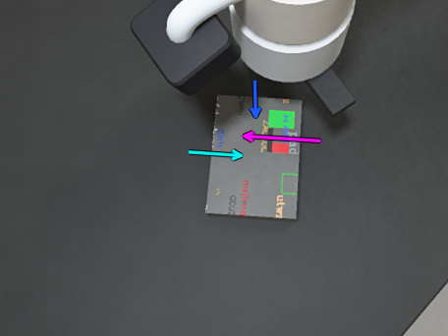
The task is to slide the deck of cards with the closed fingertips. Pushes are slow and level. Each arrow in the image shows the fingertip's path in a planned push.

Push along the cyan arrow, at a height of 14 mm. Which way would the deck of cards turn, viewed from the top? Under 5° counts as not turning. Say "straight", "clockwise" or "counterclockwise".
straight
